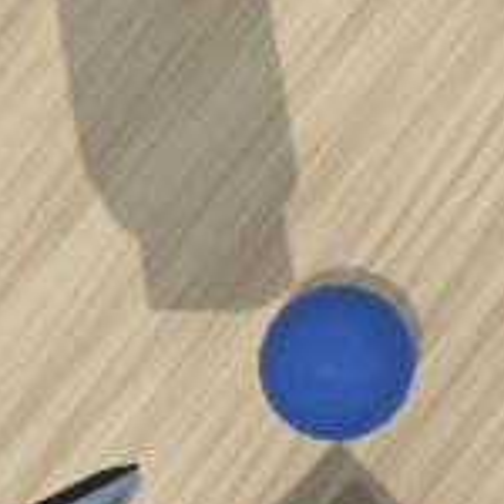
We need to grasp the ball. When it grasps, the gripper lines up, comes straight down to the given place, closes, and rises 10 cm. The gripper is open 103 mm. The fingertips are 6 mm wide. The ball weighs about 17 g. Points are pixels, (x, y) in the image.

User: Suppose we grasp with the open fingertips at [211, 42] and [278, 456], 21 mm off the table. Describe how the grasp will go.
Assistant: A finger catches its edge, and pushes it aside.
